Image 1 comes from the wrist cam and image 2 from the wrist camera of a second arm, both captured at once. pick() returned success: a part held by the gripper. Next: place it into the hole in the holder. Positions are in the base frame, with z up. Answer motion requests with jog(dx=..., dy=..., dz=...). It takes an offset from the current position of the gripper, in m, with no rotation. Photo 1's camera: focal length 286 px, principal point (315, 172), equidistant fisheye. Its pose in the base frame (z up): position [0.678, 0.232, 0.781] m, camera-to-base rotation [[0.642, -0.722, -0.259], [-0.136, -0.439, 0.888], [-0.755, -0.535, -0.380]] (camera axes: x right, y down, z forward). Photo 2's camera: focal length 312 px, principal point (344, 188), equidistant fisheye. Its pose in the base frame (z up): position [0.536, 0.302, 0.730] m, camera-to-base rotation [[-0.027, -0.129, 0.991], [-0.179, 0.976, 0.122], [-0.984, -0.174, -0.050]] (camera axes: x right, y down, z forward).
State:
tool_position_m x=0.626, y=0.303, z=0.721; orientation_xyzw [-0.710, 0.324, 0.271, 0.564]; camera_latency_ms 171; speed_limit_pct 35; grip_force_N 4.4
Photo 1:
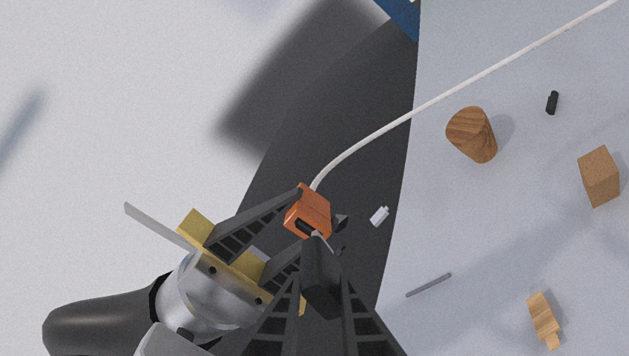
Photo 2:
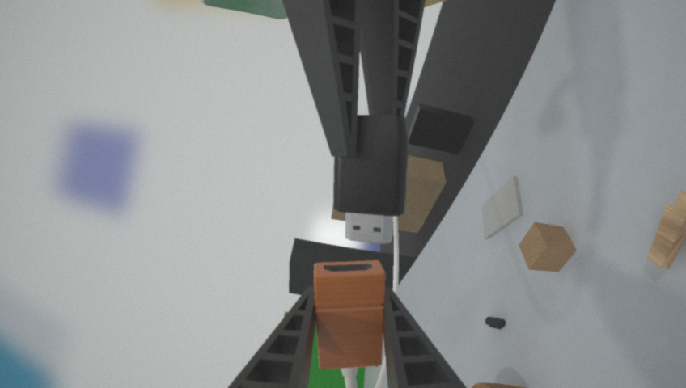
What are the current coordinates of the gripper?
x=0.626, y=0.303, z=0.721

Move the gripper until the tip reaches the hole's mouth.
jog(dx=-0.002, dy=0.009, dz=0.004)

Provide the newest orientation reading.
[-0.710, 0.324, 0.271, 0.564]

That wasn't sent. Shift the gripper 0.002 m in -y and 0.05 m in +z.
jog(dx=0.000, dy=-0.002, dz=0.050)
